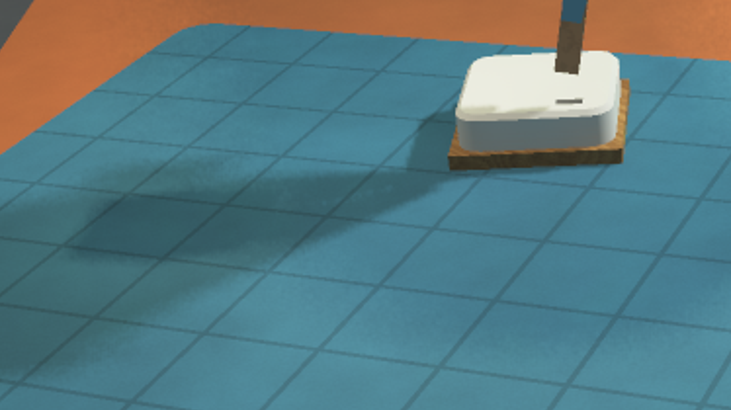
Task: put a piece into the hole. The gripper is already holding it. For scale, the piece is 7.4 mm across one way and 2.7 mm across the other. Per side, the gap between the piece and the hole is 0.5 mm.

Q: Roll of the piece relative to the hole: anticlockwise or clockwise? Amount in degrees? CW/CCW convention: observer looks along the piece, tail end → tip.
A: Unclear from this view: probably between 26.0 degrees clockwise and 11.0 degrees anticlockwise. A closer look or another angle would help.

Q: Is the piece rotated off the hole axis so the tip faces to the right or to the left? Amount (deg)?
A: Left, 12.2 degrees

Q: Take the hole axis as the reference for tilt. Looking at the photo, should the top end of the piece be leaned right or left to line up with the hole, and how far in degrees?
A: Left, 12.2°

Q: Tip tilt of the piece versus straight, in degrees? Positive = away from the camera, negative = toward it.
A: -9.1°

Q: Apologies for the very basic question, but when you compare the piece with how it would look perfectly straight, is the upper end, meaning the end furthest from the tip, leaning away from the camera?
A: Yes

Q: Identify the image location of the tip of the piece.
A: (566, 72)

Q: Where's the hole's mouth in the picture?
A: (568, 101)

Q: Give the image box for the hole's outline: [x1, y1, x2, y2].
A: [554, 98, 583, 104]

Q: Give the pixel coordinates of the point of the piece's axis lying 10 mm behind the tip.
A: (570, 38)

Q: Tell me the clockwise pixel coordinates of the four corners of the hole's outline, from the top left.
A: (555, 100), (583, 98), (582, 103), (554, 104)

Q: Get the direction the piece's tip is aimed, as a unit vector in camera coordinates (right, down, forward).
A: [-0.13, 0.88, 0.45]

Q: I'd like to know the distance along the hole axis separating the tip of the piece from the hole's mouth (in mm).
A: 9.5 mm

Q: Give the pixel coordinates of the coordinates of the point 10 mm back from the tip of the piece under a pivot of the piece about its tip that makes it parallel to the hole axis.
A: (563, 40)

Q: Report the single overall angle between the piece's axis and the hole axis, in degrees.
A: 15.2 degrees
